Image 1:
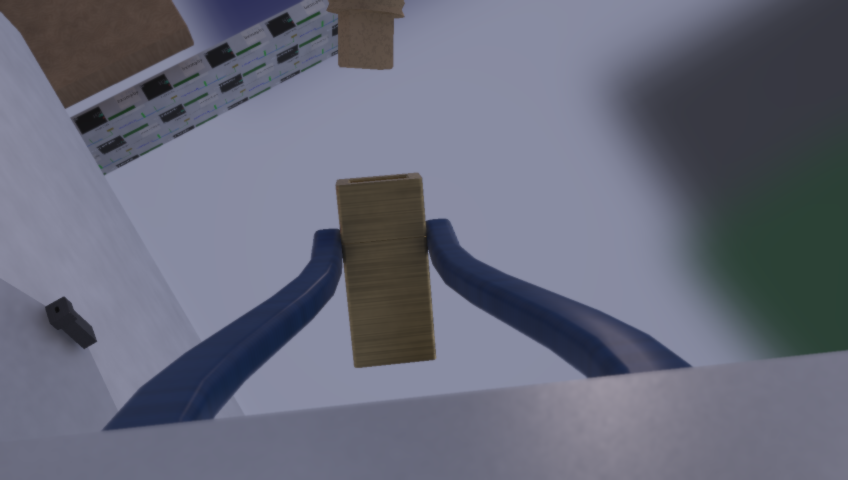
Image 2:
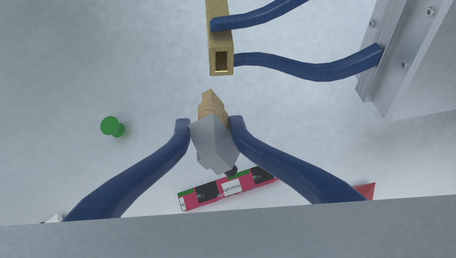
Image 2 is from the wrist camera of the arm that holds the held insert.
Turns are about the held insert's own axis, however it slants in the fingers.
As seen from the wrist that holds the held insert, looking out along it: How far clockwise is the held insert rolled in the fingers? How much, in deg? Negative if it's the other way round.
-31
